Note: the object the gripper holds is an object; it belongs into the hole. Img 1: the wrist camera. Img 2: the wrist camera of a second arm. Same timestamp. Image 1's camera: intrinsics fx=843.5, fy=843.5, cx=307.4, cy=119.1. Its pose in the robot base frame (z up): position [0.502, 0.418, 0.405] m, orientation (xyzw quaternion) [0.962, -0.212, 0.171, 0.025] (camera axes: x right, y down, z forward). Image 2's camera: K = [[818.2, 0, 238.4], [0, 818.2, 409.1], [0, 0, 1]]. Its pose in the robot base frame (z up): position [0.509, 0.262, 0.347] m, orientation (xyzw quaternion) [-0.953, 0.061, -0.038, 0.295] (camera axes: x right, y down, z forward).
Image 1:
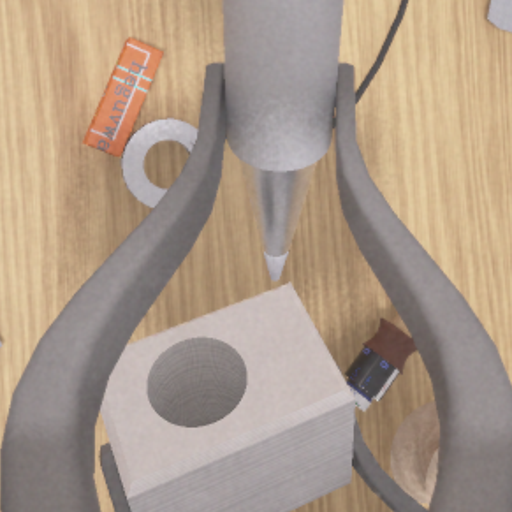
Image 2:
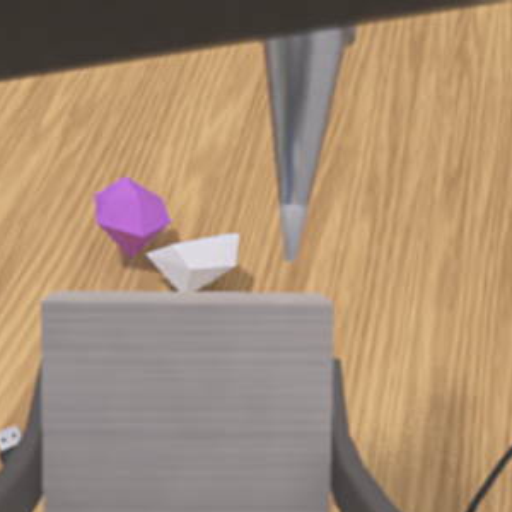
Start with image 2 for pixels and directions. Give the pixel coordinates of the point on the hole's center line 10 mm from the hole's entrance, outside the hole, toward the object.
x=169, y=237

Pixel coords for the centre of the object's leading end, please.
x=290, y=261

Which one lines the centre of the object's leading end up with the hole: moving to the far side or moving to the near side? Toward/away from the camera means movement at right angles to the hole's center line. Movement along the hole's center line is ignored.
near side

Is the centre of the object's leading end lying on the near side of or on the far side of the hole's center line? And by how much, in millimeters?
far side, 11.4 mm

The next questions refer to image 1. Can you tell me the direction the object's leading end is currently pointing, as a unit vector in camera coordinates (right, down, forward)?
[-0.04, 0.75, 0.66]

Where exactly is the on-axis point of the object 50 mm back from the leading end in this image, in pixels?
x=280, y=92

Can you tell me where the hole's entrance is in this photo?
x=197, y=380

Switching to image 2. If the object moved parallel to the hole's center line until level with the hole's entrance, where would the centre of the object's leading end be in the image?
x=289, y=299

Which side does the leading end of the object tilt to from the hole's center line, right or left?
left

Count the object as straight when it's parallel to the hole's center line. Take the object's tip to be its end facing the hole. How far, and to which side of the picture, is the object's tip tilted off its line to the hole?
3° to the left

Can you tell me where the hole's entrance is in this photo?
x=169, y=295

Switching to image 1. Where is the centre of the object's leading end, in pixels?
x=275, y=277

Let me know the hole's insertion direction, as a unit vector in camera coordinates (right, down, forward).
[0.01, 0.75, 0.67]

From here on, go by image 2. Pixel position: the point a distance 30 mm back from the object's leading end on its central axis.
x=301, y=96

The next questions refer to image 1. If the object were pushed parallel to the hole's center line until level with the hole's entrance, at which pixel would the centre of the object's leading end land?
x=276, y=298

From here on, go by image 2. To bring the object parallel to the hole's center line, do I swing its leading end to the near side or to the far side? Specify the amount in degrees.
near side, 1°

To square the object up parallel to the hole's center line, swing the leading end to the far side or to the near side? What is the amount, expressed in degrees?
near side, 1°
